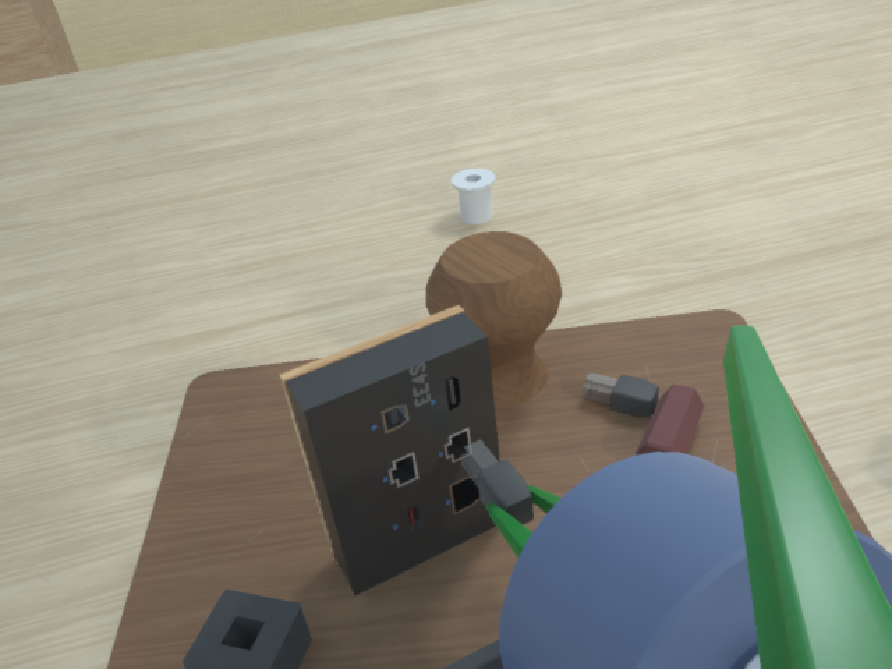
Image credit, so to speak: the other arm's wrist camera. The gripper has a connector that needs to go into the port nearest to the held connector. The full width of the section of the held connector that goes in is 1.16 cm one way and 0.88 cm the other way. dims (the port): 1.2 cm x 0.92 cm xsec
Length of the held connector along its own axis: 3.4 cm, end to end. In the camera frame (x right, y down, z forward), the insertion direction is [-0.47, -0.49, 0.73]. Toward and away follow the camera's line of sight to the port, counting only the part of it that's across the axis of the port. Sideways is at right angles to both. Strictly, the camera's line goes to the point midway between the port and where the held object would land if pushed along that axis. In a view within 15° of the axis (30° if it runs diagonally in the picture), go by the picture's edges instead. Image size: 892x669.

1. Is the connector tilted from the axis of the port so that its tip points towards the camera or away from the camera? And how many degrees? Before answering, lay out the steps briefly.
If it were straight, the connector would be seen about 49° from end-on
It's seen about 49° from end-on
Its back end leans 49 - 49 = 0°
Answer: 0°

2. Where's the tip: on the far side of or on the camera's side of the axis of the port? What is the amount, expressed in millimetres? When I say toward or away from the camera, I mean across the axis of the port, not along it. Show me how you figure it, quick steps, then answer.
Tip at (473, 454), port at (460, 445)
Gap along the axis ≈ 10.2 mm
Pushed straight in, it lands at (460, 438)
Its miss has a component of 5.2 px towards the camera
Scale that way ≈ 1.78 px/mm
Offset = 5.2 / 1.78 = 2.9 mm
Answer: camera's side, 2.9 mm

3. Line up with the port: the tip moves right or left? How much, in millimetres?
left, 1.8 mm
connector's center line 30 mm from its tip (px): (514, 506)
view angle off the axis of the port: 48°
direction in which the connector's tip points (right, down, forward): [-0.45, -0.50, 0.74]
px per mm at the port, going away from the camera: 1.8
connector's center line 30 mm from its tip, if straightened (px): (516, 505)
